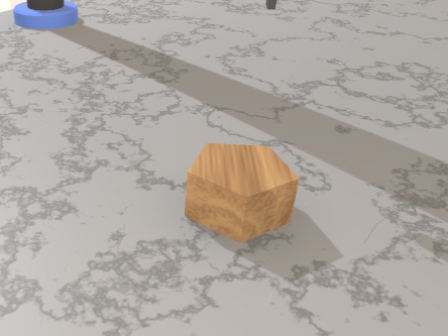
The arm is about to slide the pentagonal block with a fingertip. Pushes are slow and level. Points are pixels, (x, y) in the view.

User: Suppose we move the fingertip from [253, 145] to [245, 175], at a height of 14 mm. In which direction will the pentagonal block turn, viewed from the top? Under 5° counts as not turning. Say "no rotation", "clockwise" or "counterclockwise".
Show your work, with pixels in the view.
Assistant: In the view, it goes mostly down.
The center of mass is at [238, 188].
The push's line passes through the center of mass.
Pushing down, through the center of mass, slides it with almost no turn.
Answer: no rotation
